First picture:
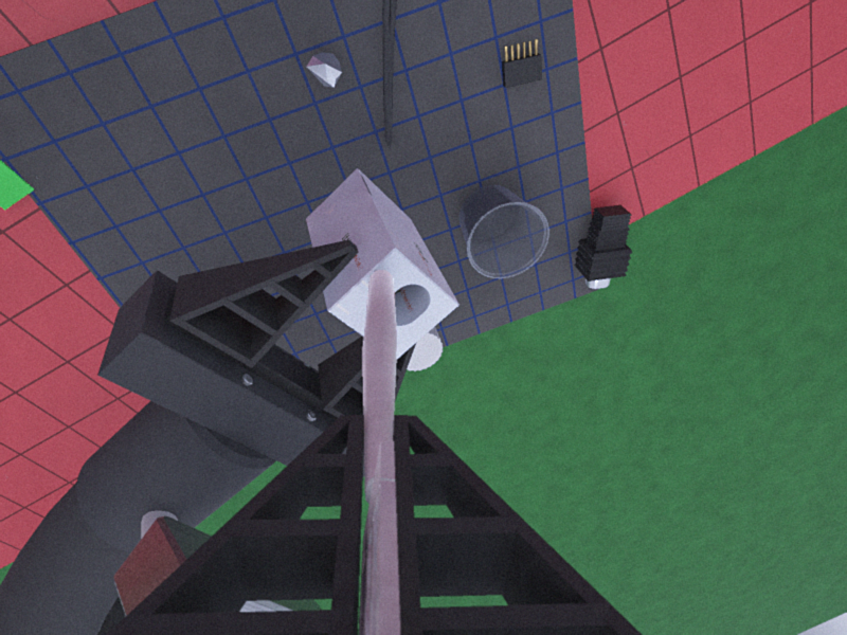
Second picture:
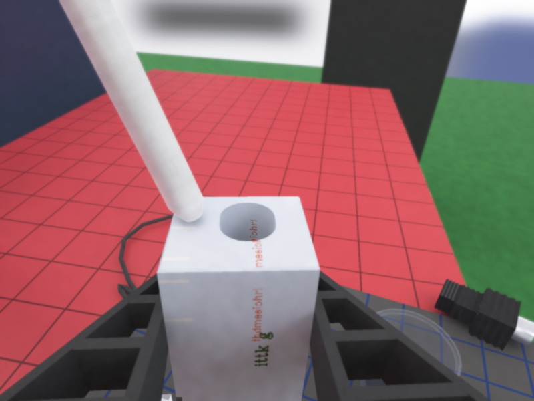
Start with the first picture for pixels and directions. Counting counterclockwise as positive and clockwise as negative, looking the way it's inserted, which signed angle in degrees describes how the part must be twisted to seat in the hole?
-36°

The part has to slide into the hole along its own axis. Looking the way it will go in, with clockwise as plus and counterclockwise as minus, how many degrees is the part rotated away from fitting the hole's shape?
-36°

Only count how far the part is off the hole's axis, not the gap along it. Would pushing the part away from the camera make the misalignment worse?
No

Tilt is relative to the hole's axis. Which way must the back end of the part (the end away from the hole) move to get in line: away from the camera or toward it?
Away from the camera

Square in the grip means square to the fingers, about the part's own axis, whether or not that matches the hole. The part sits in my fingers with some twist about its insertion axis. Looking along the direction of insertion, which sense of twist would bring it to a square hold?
Counterclockwise

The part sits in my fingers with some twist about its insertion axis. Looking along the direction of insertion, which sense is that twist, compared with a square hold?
Clockwise

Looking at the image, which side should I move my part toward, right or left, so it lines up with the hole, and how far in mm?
Right, 5.7 mm

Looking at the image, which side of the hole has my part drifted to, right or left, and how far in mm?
Left, 5.7 mm

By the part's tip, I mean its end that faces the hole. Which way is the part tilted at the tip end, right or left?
Right

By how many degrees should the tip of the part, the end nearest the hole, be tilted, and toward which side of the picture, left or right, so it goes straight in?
5° to the left
